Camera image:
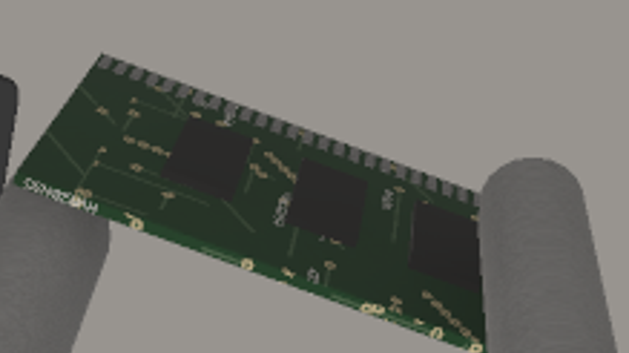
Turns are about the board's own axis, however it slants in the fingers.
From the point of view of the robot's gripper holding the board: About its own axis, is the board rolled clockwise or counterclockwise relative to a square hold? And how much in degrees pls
Clockwise, 21°
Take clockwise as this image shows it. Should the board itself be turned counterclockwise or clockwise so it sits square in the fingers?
Counterclockwise
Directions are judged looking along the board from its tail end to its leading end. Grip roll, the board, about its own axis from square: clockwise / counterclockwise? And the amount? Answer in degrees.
Clockwise, 21°
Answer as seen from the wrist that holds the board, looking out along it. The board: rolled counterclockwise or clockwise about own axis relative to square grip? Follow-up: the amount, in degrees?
Clockwise, 21°
